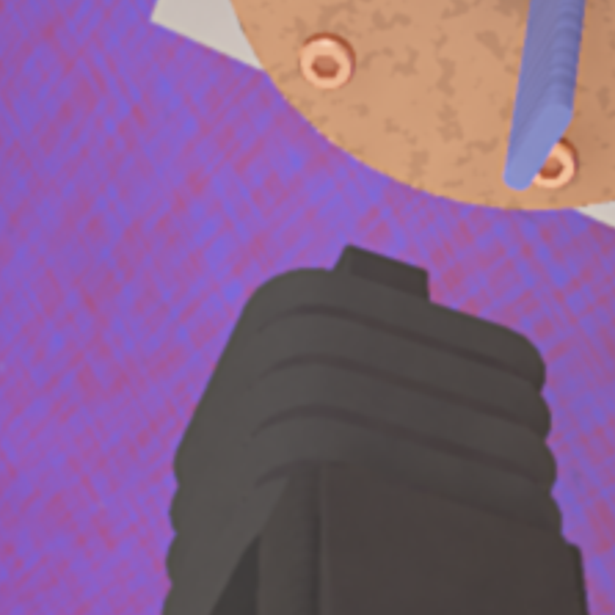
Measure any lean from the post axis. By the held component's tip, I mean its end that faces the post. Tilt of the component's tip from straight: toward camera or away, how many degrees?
Away, 3.1°
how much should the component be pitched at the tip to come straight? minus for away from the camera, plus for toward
+3.1°
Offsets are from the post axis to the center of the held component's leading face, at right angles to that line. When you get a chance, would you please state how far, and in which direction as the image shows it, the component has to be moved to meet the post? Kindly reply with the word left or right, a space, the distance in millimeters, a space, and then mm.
right 13.8 mm
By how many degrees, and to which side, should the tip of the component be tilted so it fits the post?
8.5° to the right
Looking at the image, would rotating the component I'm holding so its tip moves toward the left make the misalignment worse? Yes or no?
Yes
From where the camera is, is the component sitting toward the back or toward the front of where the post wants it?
back
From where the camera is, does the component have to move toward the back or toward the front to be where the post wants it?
front
